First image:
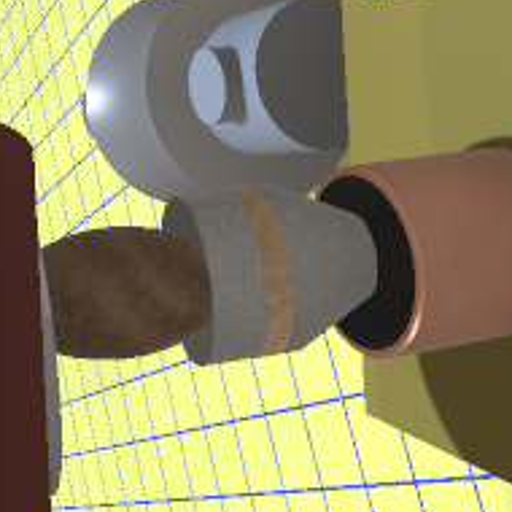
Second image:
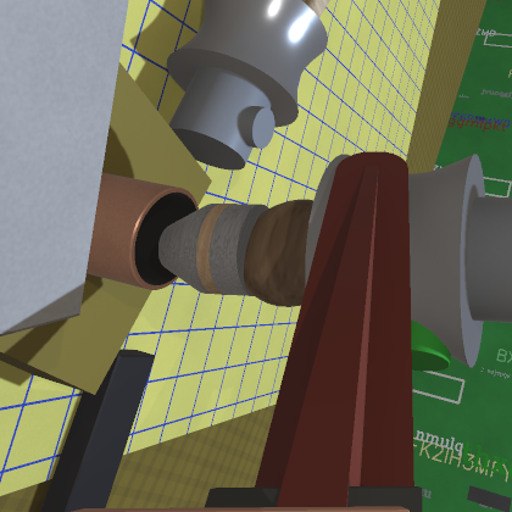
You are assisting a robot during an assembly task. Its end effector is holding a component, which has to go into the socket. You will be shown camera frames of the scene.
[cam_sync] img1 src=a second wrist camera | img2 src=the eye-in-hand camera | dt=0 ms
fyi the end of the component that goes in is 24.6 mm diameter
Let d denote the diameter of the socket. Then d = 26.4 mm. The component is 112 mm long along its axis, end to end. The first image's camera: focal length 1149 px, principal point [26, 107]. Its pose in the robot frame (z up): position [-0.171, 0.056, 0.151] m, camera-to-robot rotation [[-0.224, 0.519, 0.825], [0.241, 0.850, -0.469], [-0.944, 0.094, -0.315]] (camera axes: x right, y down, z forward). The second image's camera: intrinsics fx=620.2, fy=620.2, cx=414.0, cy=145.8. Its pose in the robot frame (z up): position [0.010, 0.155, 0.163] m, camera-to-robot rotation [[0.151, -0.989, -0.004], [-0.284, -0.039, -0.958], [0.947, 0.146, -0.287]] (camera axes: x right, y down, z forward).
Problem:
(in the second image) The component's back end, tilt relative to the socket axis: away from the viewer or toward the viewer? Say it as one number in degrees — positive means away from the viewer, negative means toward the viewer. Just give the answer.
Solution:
+1
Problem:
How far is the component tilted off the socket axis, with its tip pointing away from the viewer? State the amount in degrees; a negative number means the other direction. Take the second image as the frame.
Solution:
-1
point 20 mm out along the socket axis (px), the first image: [241, 280]
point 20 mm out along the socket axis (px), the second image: [230, 252]
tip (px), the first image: [358, 255]
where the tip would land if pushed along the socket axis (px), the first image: [364, 254]
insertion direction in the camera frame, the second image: [-0.95, -0.15, 0.29]
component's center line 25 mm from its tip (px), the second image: [253, 249]
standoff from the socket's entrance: 1.2 mm
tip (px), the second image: [171, 246]
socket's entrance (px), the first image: [359, 262]
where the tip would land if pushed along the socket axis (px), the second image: [168, 245]
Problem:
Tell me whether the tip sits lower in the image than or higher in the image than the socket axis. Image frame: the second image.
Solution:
lower
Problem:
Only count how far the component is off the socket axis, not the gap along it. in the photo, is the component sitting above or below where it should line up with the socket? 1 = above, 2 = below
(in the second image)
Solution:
2
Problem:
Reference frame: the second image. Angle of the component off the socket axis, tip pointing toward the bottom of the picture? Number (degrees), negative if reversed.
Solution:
+9
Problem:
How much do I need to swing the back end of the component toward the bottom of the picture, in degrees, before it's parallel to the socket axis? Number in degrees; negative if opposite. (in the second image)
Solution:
+9
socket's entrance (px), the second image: [168, 238]
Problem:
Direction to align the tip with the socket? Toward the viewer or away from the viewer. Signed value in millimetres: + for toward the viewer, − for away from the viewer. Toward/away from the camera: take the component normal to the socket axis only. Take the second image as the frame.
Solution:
+0.8
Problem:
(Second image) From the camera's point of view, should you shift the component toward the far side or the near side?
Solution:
The near side
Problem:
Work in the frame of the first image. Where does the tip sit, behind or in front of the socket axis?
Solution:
in front
